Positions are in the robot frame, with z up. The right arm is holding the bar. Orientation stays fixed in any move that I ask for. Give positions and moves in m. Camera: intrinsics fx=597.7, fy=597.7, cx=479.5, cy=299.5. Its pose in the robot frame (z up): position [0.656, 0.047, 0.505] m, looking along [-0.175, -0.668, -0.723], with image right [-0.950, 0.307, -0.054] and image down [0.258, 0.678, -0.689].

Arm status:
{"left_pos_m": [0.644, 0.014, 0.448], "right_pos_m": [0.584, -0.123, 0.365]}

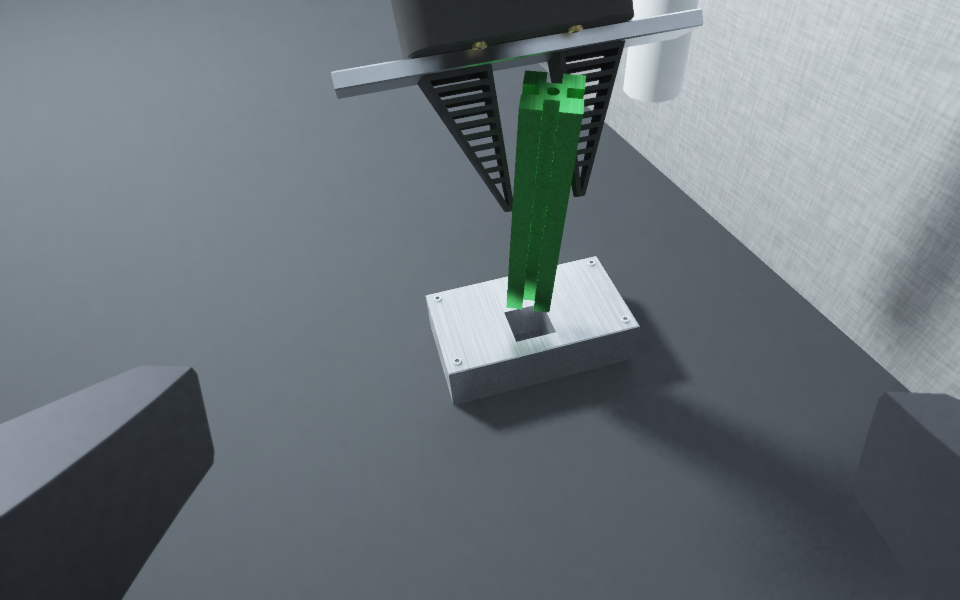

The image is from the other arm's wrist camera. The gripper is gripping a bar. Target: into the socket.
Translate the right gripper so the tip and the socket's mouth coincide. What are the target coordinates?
[0.584, -0.123, 0.344]
